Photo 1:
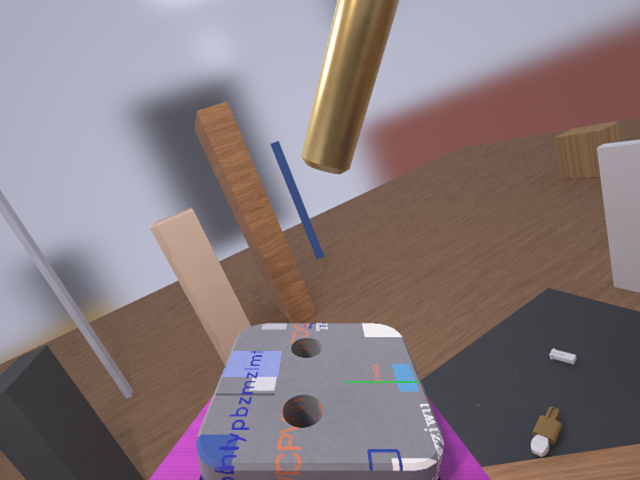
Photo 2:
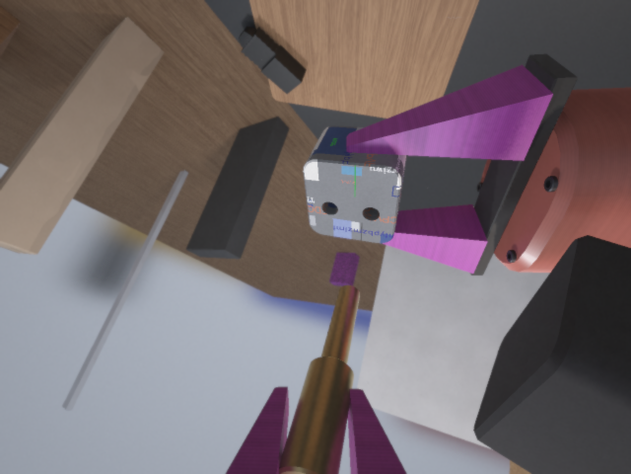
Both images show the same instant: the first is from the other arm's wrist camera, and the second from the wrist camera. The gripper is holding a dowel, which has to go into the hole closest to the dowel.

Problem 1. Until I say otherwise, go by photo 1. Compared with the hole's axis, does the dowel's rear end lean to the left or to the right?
Right

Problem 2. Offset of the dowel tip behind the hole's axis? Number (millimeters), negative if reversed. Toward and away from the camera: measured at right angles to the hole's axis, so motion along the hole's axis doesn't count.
-0.2

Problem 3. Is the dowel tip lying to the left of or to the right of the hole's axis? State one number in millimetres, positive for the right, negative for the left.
3.4

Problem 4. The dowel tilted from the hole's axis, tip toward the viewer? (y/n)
No

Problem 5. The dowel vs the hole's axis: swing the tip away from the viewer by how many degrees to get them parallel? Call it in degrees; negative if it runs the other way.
-3.7

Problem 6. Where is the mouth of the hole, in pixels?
(302, 410)

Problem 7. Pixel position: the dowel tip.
(323, 168)

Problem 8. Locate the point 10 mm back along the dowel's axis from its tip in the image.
(345, 85)

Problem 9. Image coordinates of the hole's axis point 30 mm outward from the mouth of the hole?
(299, 241)

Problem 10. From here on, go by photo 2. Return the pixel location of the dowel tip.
(349, 291)

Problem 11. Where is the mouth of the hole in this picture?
(370, 214)

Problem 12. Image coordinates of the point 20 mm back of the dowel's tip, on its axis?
(337, 343)

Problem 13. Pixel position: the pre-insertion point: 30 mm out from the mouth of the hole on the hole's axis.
(355, 273)

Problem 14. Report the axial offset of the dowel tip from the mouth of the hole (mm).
39.9

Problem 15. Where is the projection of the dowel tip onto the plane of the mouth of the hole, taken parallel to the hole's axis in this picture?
(371, 207)

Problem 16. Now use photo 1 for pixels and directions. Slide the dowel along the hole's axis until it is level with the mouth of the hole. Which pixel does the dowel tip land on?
(322, 410)

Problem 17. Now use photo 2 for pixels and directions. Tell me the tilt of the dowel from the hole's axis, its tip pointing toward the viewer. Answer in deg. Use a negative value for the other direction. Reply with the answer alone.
-15.1

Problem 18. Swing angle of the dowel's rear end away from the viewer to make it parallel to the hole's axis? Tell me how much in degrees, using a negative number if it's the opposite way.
15.1
